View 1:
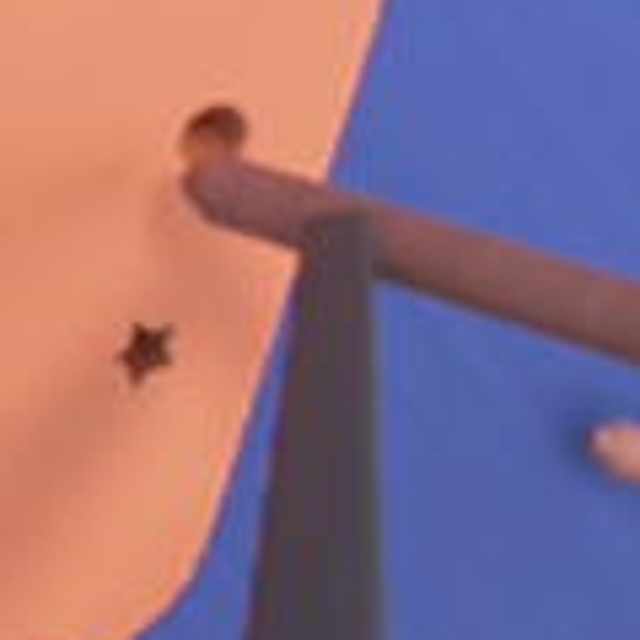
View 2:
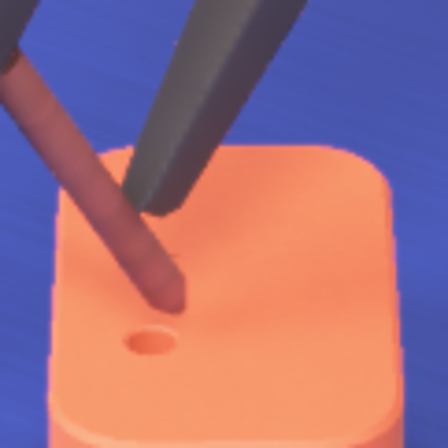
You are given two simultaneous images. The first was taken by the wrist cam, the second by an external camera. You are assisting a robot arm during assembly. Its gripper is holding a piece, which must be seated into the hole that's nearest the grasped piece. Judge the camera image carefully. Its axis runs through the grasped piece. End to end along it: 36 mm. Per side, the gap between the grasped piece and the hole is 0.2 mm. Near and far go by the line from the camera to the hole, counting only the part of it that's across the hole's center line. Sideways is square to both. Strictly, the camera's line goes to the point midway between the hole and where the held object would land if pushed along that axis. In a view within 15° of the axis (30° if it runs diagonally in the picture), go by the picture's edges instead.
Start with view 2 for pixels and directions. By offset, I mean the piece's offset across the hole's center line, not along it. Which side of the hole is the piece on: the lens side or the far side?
the far side

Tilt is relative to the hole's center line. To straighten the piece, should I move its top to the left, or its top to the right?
Top to the right

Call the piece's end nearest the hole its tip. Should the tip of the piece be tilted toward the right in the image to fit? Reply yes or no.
no

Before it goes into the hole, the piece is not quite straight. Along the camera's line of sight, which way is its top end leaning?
Toward the camera

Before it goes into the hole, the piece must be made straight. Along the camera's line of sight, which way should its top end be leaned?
Away from the camera

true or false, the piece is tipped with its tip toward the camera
false

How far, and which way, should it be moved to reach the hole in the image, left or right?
3 mm left

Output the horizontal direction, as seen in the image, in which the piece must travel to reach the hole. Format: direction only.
left

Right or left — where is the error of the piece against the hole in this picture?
Right
